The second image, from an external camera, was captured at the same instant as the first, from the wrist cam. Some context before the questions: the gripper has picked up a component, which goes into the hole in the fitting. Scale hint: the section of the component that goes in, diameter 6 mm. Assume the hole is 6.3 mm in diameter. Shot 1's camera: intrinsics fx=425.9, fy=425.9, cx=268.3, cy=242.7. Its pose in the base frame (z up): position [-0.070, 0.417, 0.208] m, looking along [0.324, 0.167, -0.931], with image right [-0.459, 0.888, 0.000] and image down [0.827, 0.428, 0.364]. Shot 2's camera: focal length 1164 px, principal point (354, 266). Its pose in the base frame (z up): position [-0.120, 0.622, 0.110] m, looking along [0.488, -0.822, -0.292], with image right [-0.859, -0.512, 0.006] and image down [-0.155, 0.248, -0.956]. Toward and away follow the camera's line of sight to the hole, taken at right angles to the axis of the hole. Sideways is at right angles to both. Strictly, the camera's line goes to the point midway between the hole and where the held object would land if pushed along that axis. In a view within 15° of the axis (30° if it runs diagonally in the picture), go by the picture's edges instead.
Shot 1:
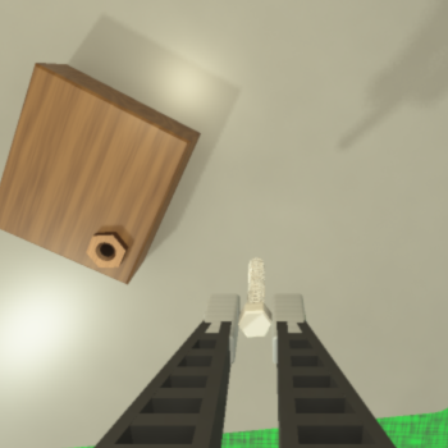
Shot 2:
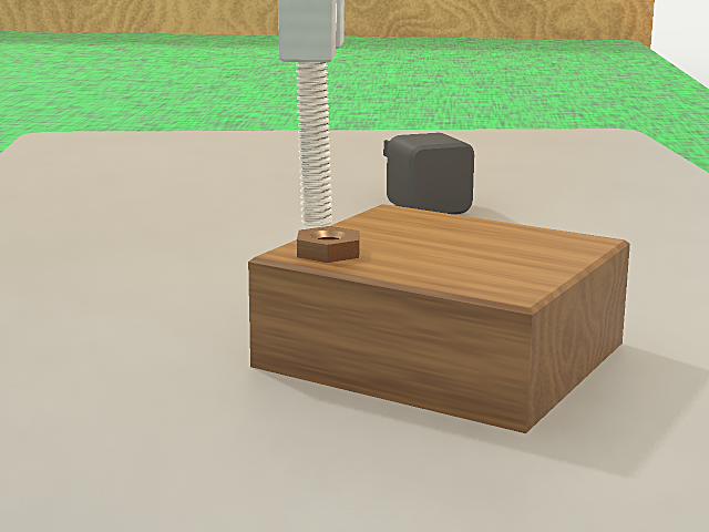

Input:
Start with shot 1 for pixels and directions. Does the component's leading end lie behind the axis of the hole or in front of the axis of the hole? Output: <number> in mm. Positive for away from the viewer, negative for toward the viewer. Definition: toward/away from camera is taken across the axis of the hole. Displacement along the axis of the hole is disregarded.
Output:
-35.3

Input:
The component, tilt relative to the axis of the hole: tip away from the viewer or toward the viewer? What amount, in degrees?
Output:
1° toward

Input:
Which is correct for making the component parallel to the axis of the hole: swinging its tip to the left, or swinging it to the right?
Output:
Right

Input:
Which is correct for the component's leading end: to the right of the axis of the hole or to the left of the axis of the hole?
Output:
Right

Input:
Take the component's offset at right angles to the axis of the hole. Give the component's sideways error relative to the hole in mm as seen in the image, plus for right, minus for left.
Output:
+57.5 mm

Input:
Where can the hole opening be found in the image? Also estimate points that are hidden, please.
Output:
(105, 251)

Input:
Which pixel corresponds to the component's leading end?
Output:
(256, 264)

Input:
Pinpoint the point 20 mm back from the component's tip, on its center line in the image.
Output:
(256, 289)

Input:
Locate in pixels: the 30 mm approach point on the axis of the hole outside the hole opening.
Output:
(77, 282)

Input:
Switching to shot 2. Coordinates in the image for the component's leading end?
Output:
(317, 222)

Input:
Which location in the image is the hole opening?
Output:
(328, 235)

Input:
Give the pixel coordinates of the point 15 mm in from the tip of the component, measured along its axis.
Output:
(314, 143)

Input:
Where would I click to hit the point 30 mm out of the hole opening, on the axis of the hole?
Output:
(328, 114)

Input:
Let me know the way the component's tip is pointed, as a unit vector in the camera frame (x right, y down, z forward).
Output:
[0.02, 0.95, 0.31]

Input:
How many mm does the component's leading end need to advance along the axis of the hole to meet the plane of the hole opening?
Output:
21.1 mm

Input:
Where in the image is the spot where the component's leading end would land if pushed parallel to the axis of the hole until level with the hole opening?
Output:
(317, 328)

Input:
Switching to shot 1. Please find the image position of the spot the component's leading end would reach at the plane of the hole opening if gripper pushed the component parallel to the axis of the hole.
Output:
(257, 244)

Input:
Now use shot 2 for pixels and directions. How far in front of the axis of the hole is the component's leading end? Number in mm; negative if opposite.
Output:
67.5
